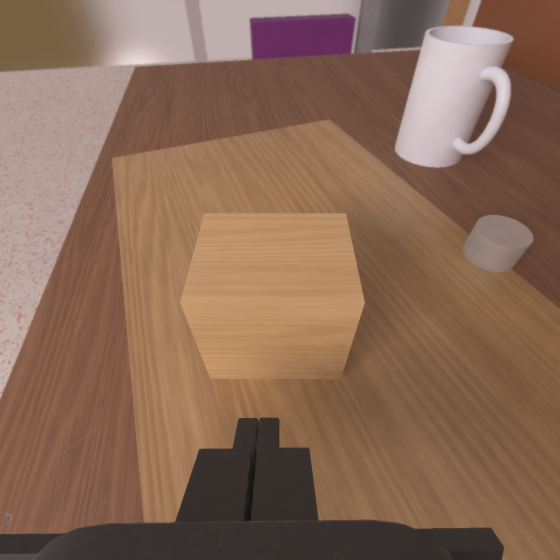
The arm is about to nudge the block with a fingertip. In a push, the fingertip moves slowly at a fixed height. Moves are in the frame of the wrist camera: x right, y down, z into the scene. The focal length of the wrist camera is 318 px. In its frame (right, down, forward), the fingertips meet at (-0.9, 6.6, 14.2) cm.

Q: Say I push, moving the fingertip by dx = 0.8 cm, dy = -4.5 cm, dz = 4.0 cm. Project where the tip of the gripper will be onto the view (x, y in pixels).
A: (277, 316)

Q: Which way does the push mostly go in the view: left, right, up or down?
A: up

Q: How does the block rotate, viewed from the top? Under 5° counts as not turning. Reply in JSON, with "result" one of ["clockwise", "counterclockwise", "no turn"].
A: {"result": "no turn"}
